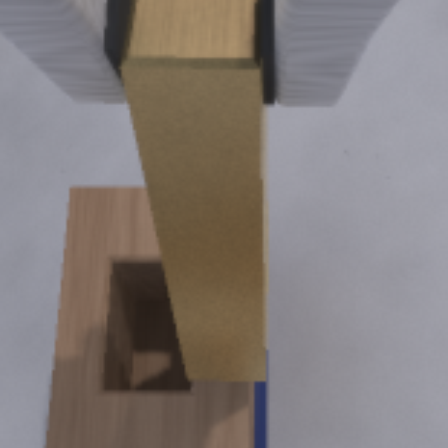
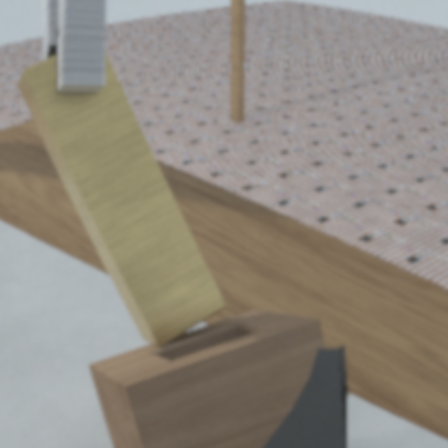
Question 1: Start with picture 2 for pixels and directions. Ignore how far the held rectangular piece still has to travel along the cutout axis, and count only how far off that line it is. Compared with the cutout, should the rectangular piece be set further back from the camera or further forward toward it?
Further forward

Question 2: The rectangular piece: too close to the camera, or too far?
Too far

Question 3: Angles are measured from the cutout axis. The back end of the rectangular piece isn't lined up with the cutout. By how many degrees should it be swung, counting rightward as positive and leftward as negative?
+13°

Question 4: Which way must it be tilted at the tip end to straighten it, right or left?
left

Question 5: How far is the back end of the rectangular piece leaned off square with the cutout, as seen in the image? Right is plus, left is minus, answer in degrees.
-13°

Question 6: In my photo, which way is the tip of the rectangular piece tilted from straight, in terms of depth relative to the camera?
Away from the camera

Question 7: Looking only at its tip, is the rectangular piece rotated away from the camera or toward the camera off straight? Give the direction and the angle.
Away from the camera, 4°

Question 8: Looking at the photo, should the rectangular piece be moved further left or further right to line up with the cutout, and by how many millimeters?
Further right, 4.8 mm
